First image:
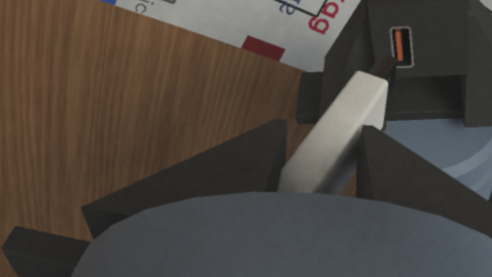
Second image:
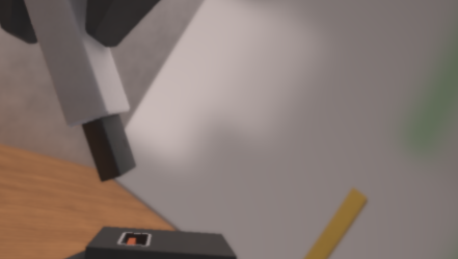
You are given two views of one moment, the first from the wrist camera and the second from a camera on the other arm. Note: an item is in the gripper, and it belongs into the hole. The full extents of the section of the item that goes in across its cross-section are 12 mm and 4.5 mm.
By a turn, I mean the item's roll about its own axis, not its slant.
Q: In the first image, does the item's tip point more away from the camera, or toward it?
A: Away
